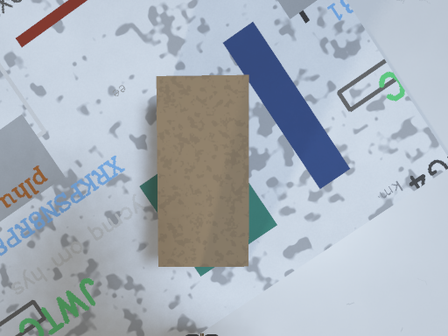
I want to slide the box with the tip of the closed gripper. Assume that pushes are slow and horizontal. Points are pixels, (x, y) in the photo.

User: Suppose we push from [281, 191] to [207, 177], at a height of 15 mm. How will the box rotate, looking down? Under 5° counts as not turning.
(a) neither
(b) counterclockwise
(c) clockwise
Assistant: a
